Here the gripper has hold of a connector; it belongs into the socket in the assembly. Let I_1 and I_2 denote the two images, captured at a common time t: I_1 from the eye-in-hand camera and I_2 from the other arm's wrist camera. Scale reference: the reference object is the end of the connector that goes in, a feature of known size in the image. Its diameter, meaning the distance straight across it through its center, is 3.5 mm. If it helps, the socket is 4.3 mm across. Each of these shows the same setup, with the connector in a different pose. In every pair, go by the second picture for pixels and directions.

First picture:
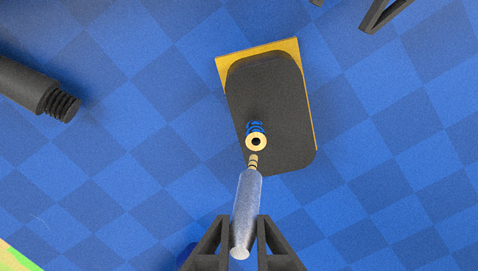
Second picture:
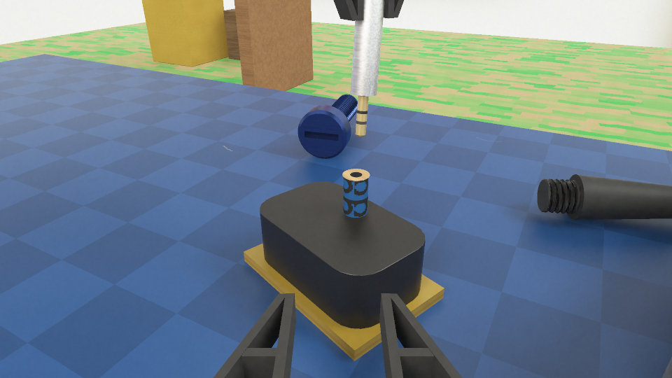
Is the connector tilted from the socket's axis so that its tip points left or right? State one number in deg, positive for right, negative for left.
-3
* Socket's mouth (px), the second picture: (356, 174)
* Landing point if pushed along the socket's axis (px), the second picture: (359, 174)
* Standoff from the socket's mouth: 14.4 mm

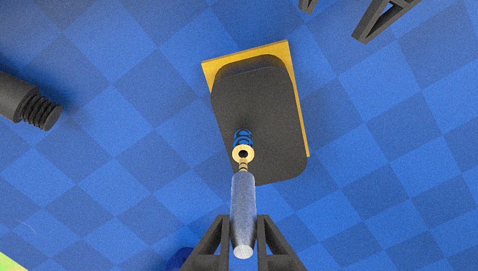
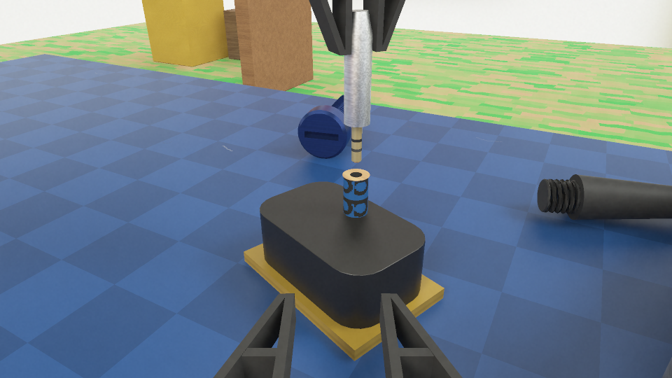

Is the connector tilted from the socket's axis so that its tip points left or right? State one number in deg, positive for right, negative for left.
0
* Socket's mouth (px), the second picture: (356, 174)
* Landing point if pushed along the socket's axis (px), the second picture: (356, 174)
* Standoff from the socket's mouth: 5.2 mm

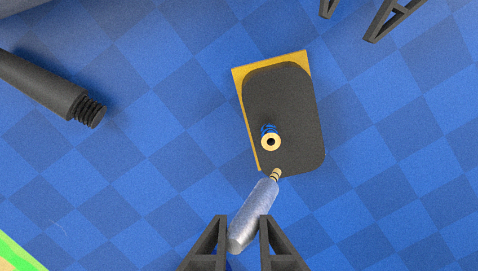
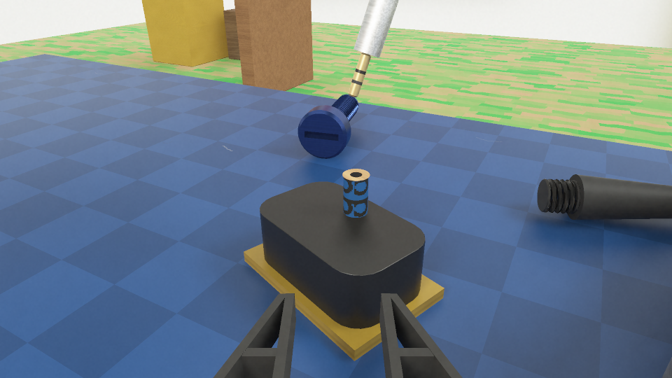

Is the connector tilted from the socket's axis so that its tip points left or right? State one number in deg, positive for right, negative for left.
-18
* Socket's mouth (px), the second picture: (356, 174)
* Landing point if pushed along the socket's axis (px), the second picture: (351, 172)
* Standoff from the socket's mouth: 27.7 mm

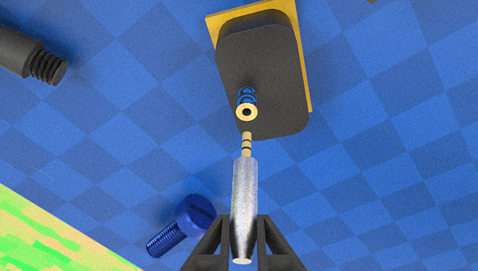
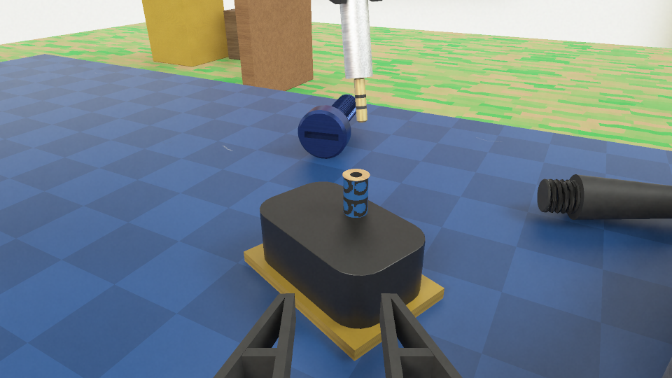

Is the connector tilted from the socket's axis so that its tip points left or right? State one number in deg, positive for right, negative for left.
5
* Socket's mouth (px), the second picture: (356, 174)
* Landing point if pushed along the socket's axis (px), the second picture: (361, 179)
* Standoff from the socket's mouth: 20.8 mm

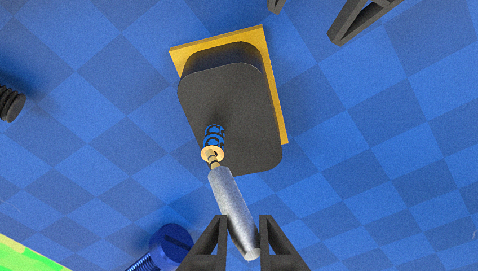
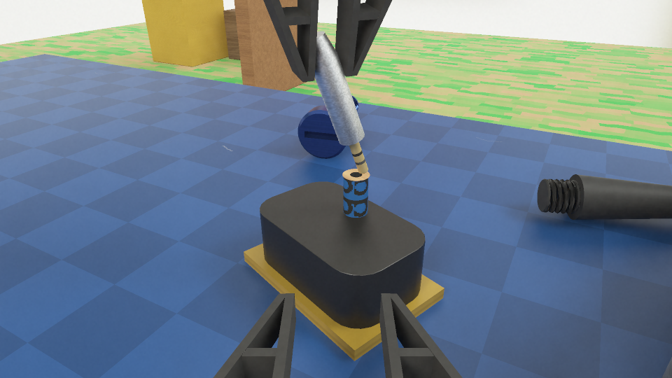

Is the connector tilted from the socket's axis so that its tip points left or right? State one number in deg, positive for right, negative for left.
18
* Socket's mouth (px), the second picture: (356, 174)
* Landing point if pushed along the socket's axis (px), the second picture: (363, 178)
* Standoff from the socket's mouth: 2.7 mm

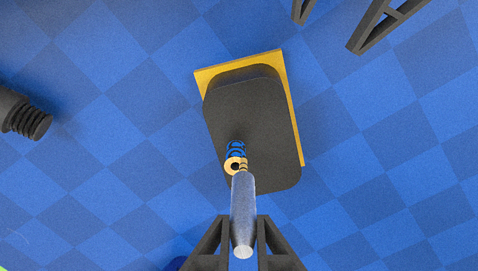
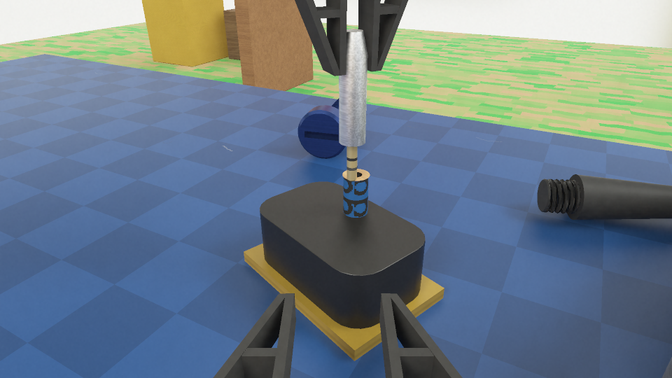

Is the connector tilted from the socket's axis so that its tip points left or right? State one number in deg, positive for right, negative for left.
0
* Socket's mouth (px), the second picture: (356, 174)
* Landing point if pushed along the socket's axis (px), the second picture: (351, 180)
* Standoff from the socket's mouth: 0.2 mm
